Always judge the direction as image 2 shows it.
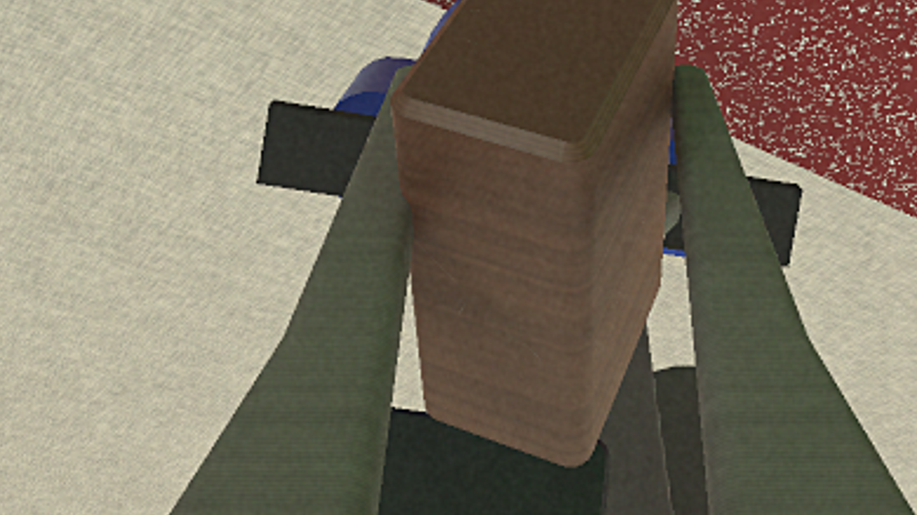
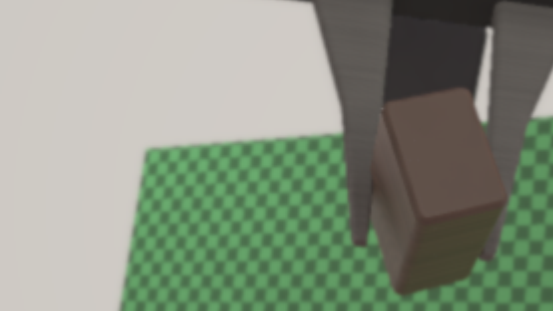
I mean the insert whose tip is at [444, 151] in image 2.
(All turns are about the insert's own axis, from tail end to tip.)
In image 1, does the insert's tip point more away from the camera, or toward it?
away
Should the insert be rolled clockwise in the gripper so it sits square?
yes
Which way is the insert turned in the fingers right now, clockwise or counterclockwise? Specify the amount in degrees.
21° counterclockwise
